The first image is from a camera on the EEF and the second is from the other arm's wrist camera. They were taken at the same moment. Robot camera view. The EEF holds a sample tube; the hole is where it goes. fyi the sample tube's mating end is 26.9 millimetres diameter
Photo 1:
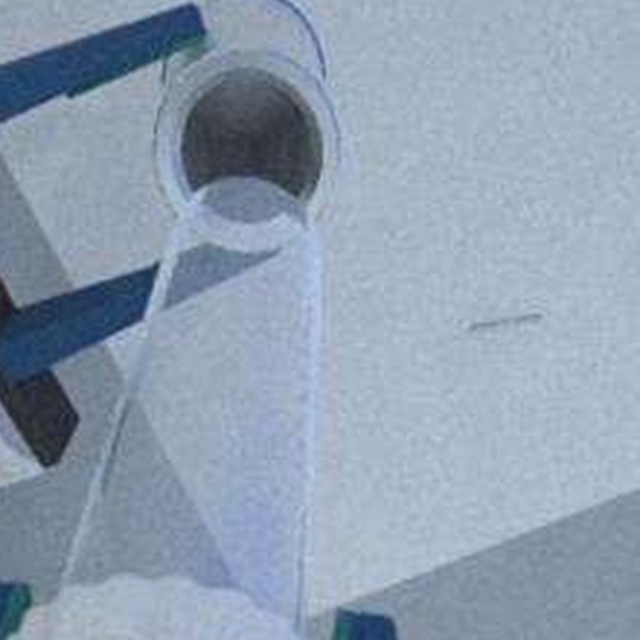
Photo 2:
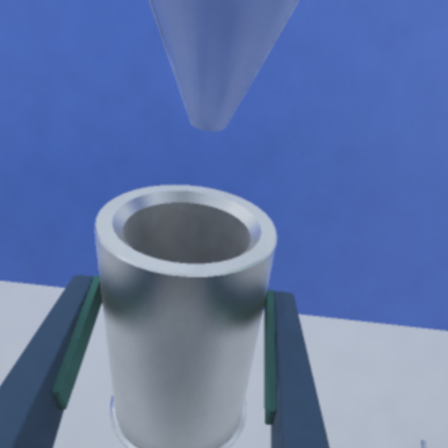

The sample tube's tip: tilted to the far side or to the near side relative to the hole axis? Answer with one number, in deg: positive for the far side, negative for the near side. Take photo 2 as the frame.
6
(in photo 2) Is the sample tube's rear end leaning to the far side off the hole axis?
No
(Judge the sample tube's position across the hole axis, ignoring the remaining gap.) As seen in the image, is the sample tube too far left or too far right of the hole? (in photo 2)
Too far right
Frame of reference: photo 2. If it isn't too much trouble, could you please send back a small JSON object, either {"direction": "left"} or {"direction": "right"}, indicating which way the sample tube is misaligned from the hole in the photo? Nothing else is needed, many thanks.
{"direction": "right"}
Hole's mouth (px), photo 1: (247, 157)
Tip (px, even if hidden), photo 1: (255, 203)
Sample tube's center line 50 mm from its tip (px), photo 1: (232, 331)
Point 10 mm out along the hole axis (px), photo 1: (247, 172)
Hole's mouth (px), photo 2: (188, 222)
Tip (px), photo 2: (208, 123)
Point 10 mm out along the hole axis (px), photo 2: (190, 177)
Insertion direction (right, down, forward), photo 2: [-0.11, 0.75, 0.65]
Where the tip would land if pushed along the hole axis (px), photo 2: (201, 223)
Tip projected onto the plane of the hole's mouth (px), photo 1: (253, 170)
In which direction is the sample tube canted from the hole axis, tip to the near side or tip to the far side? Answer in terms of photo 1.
Near side
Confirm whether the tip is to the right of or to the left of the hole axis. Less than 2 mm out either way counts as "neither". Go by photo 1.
neither
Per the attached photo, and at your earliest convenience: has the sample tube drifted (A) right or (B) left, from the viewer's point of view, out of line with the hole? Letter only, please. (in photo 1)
A
